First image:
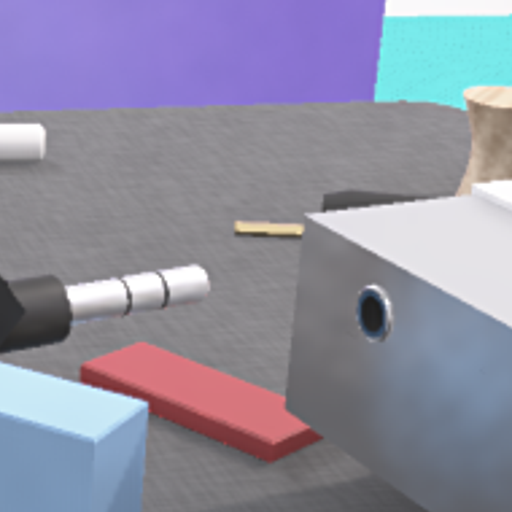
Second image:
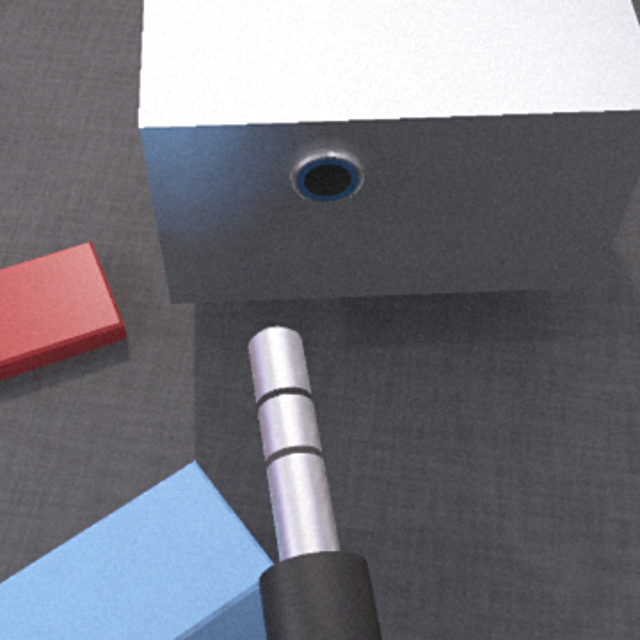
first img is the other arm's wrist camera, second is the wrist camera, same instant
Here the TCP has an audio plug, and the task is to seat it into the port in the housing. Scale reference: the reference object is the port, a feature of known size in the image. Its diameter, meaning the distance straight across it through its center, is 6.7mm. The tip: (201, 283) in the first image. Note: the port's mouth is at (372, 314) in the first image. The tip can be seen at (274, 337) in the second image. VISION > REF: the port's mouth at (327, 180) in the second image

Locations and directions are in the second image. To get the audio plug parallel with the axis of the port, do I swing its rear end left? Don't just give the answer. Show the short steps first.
Tip at (274, 337)
30 mm back along its center line: (313, 574)
If it were straight, that would be at (283, 577)
The difference has a component of 29.7 px right
At about 9.68 px/mm, that's 29.7 / 9.68 = 3.1 mm
Its rear end leans asin(3.1 / 30) = 6° that way, so its tip points left
Final answer: yes
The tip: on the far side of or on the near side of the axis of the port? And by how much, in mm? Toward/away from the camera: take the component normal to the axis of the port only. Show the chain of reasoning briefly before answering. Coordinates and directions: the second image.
The second image: tip at (274, 337), port at (327, 180)
The first image: tip at (201, 283), port at (372, 314)
Let g be the gap along the axis, d the offset away from the second image's camera, and s the offset to the right in the second image
s ≈ -8.1 mm
In the second image it looks 17.7 mm out along the axis: 0.74 g + 0.67 d + 0.02 s = 17.7
In the first image it looks -9.6 mm across the axis (down is positive): 0.92 d + 0.39 s = -9.6
Solving: g = 30.5 mm, d = -7.0 mm
Final answer: near side, 7.0 mm
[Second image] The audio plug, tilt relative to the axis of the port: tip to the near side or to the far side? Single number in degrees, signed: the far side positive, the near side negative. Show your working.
If it were straight, the audio plug would be seen about 56° from end-on
It's seen about 56° from end-on
Its rear end leans 56 - 56 = 0°
Final answer: 0
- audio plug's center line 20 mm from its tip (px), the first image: (104, 299)
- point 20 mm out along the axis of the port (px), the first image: (276, 328)
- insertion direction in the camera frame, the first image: [0.89, -0.14, 0.43]
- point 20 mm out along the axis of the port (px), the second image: (337, 296)
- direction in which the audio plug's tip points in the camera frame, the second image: [-0.15, -0.83, 0.53]
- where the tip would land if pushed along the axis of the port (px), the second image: (266, 148)
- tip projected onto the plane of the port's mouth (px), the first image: (348, 263)
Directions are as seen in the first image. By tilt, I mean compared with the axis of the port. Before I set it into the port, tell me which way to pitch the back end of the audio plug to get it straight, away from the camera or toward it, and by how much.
Away from the camera by 6°
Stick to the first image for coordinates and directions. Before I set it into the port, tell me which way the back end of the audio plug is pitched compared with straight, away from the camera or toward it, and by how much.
Toward the camera by 6°
